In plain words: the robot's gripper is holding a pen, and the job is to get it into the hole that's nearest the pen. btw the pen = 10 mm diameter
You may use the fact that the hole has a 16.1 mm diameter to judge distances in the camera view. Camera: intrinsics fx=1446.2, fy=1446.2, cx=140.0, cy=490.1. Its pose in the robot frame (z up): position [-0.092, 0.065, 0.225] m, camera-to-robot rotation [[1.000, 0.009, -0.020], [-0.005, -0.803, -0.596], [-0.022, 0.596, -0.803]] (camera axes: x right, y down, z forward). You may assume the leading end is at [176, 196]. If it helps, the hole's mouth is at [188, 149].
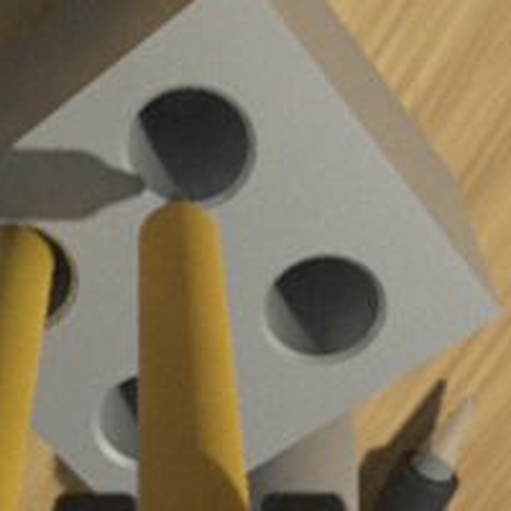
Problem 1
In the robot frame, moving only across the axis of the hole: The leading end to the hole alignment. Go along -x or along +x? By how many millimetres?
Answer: +x, 1.5 mm
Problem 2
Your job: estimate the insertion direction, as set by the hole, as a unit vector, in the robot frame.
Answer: [0.00, 0.00, -1.00]
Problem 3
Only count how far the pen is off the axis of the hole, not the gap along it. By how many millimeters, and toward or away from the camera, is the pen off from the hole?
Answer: 5.0 mm away from the camera.
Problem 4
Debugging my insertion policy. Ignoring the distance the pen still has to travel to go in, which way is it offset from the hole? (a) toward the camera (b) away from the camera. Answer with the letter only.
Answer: b
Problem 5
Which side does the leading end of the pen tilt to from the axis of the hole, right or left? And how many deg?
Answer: Left, 1.3°
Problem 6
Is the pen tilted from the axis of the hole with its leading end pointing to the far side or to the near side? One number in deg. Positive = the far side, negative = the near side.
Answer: 2.8
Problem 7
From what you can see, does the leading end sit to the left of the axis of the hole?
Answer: Yes
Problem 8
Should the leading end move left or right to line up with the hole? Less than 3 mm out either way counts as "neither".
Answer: neither
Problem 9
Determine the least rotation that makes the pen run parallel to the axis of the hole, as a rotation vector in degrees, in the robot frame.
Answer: [3, -1, 0]
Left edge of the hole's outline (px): [126, 150]
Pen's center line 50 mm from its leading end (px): [186, 385]
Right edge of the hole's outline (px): [249, 149]
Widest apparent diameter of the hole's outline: 123 px
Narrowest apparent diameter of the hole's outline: 115 px
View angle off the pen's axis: 22.3°
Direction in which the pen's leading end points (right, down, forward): [0.00, -0.56, 0.83]
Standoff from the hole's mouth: 3.3 mm
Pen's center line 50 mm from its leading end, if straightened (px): [175, 406]
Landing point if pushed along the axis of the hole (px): [176, 185]
